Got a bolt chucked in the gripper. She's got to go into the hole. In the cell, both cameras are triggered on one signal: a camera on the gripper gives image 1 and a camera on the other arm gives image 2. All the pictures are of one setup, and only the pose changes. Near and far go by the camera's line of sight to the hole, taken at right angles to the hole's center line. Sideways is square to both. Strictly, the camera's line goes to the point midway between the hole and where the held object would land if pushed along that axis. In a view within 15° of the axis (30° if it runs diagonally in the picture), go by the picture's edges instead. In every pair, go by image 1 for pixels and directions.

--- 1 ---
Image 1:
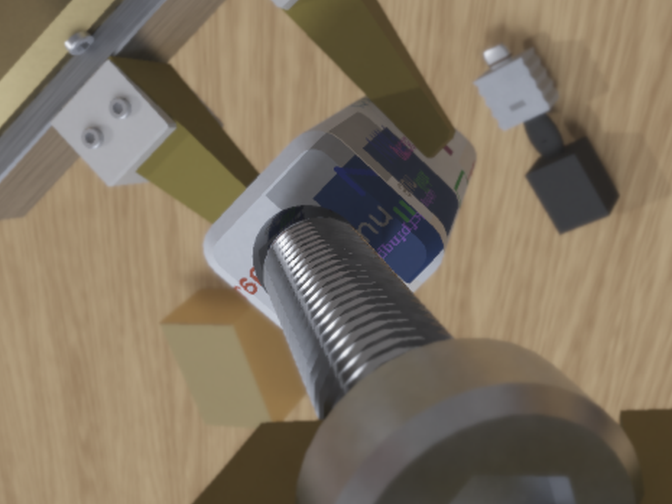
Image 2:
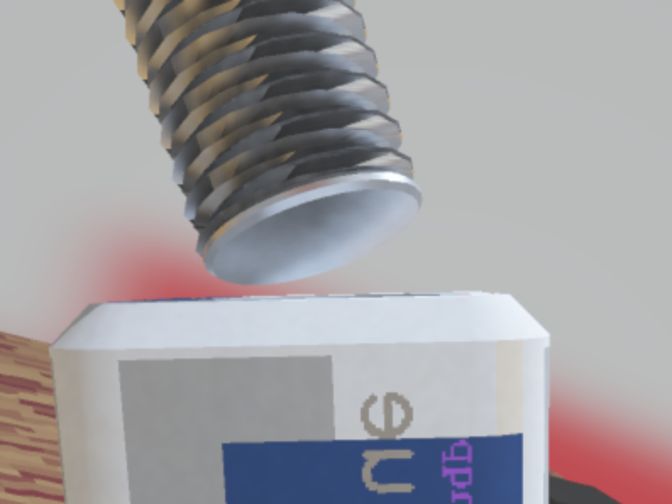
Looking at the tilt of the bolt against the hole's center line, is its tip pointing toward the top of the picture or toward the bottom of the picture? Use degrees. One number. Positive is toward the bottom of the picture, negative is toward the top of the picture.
0.9

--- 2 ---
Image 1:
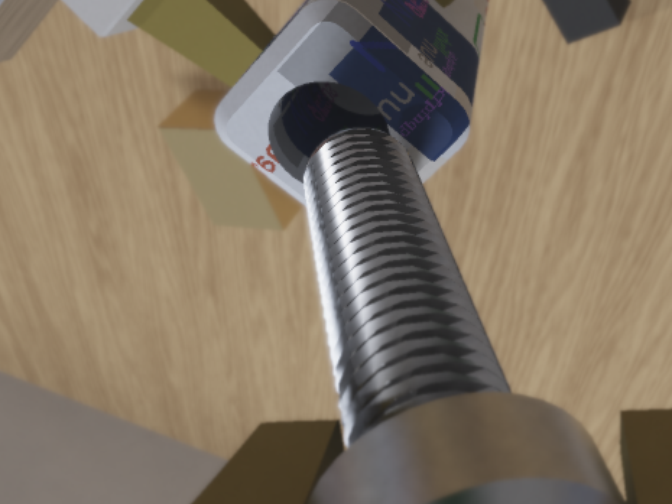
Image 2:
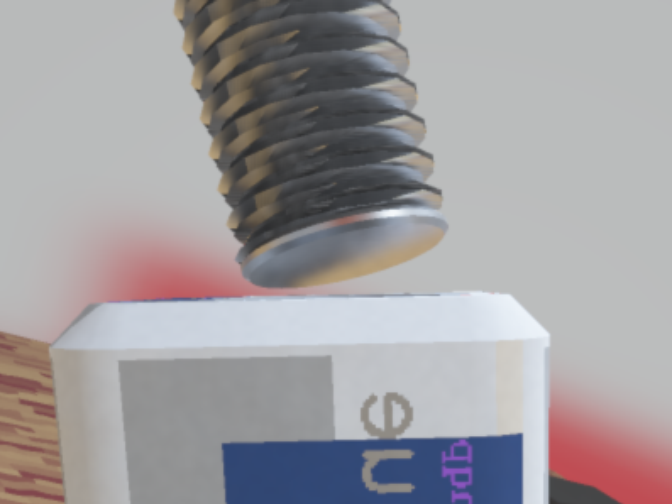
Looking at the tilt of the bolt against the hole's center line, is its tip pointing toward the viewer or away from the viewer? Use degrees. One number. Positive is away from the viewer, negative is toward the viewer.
8.2

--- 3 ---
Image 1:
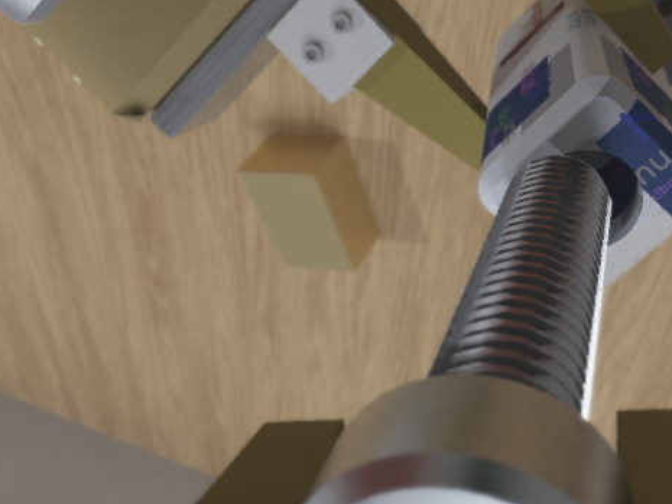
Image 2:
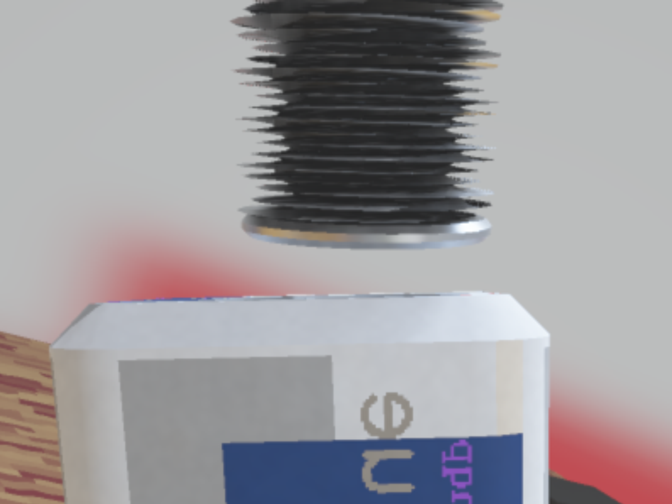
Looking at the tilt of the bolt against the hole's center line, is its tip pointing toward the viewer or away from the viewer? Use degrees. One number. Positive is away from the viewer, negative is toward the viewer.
5.0
